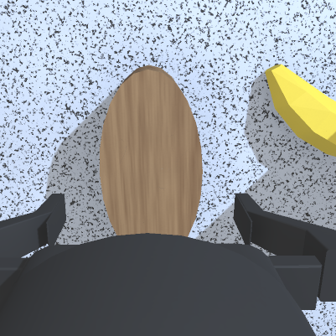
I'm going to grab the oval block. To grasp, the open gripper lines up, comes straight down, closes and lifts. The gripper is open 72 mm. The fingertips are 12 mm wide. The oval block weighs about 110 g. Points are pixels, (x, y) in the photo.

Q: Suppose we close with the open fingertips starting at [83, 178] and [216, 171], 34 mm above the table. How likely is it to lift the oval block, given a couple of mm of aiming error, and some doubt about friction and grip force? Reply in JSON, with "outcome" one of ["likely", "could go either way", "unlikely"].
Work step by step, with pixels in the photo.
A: Way in: clear.
The fingers overlap it by 5 mm from their tips.
Width at the pads: 53 mm
Once gripped, the pads press on it head-on.
Weight: about 110 g
Center of mass: [151, 162], 2 mm horizontally from the middle of where it's gripped
The pads can hold that.
Answer: {"outcome": "likely"}
